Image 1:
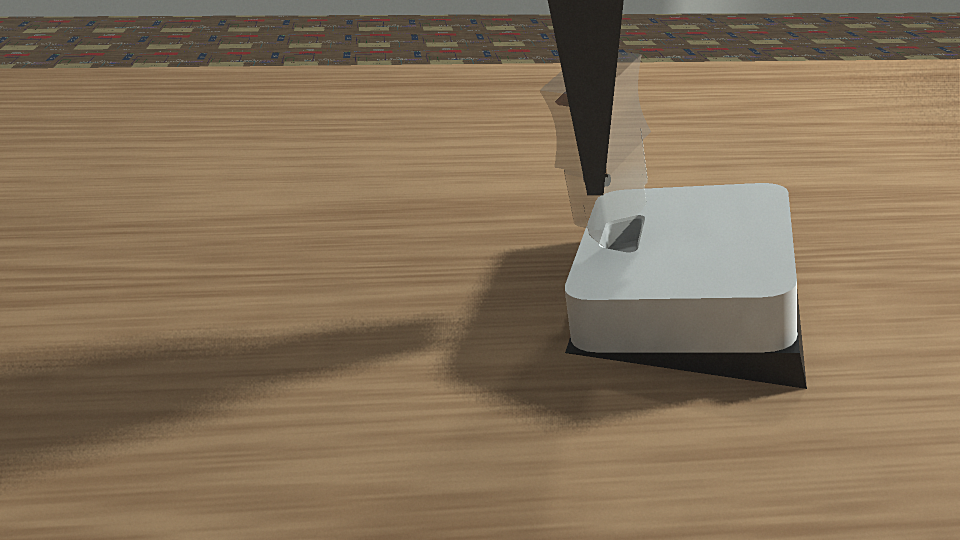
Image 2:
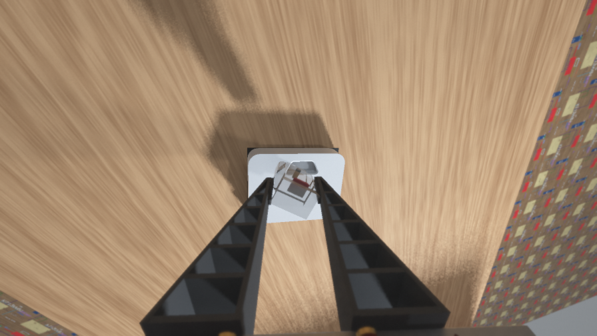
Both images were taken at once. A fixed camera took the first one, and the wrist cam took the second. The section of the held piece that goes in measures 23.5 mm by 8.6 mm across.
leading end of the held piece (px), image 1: (614, 223)
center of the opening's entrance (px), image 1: (621, 233)
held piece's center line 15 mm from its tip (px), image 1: (607, 179)
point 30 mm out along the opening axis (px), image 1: (612, 136)
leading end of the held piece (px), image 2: (294, 170)
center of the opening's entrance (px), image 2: (302, 167)
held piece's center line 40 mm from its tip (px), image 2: (294, 193)
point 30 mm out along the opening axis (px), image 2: (313, 183)
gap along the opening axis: 6.9 mm
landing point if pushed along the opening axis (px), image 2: (292, 167)
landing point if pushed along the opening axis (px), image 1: (616, 245)
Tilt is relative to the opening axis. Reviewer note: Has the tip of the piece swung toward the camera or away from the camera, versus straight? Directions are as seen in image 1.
The tip has swung 12° away from the camera.
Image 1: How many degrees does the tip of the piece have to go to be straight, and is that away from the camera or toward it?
12°, toward the camera
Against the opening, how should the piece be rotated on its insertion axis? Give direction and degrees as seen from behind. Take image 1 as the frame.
Anticlockwise 24°
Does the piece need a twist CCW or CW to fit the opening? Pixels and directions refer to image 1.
It needs a 24° twist CCW.
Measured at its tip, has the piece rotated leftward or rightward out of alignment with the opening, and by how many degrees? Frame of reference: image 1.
Rightward, 3°
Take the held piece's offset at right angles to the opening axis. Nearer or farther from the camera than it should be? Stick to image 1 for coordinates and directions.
nearer
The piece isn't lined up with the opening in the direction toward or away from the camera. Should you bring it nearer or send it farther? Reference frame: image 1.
Farther
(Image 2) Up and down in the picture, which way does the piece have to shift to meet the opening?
Down
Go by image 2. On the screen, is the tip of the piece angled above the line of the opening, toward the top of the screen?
No
